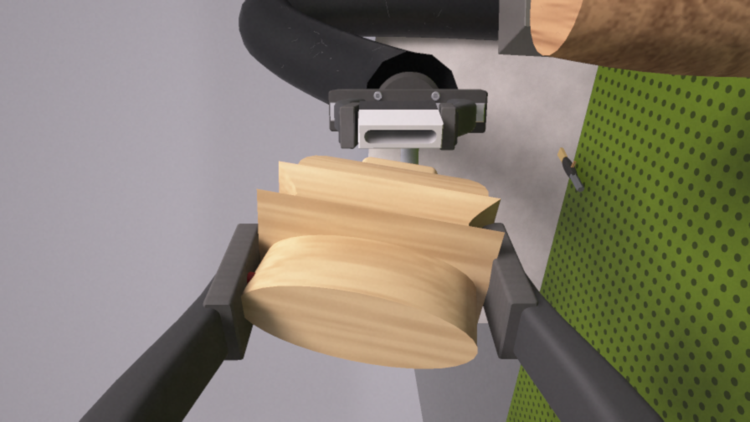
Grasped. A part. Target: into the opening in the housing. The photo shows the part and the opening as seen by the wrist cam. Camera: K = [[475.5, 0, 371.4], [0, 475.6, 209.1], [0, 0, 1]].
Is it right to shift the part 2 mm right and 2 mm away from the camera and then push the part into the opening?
No. That move goes the wrong way. Swing the part's back end 10° right, pivoting on its tip. Turn it 6° counterclockwise, as seen from its back end. Shift the part 2 mm right and 2 mm towards the camera. Then guide it straight in.
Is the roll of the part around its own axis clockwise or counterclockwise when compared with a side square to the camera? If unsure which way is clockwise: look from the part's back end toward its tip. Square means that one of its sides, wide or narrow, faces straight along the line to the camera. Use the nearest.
counterclockwise
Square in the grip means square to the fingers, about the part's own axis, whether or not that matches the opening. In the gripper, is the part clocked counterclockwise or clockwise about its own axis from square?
clockwise
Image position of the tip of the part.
(400, 167)
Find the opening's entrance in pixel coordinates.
(400, 136)
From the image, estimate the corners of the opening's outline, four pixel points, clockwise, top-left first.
(364, 129), (436, 129), (435, 143), (364, 143)
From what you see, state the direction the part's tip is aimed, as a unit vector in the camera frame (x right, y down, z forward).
[0.17, -0.51, 0.84]
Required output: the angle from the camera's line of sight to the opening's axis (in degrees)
23°
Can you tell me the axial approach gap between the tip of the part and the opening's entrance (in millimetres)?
22 mm
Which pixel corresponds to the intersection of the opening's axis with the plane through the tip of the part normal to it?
(403, 160)
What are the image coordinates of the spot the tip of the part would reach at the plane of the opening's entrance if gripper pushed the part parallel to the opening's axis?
(397, 142)
